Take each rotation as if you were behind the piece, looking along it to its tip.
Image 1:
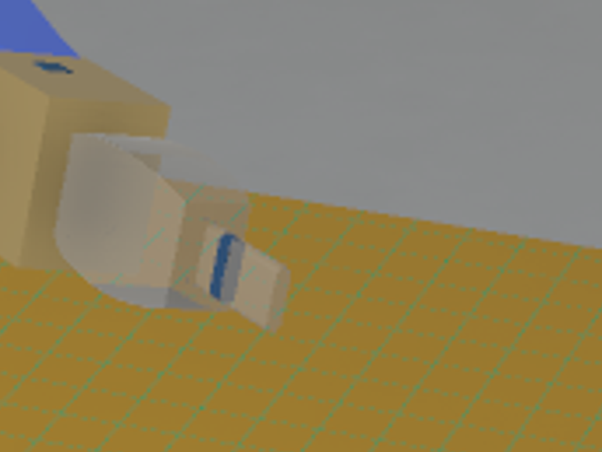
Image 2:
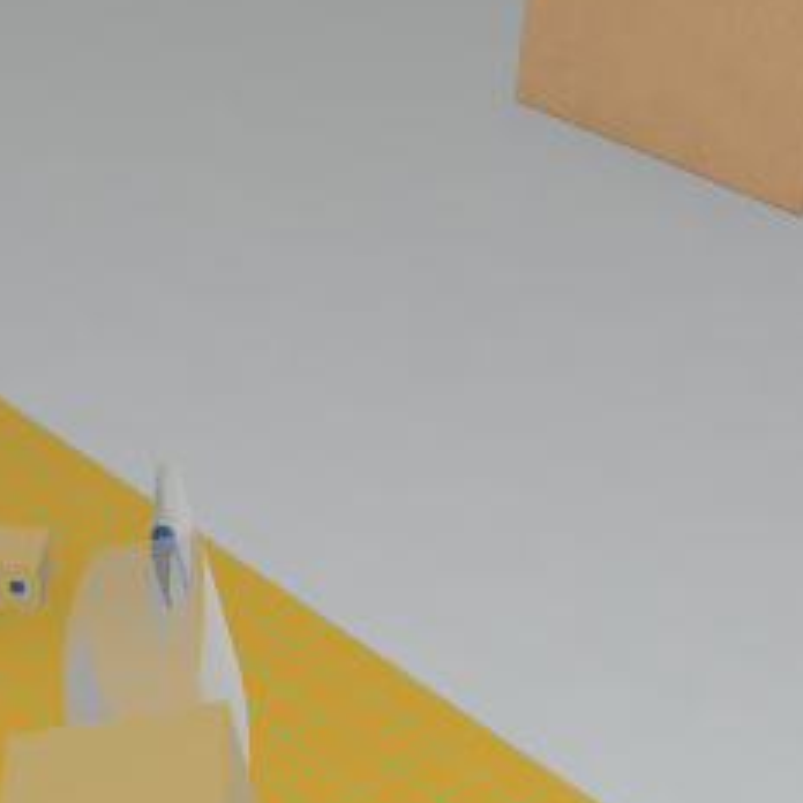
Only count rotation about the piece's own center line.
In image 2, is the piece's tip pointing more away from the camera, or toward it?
away

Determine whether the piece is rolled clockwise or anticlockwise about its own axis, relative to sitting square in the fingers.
anticlockwise
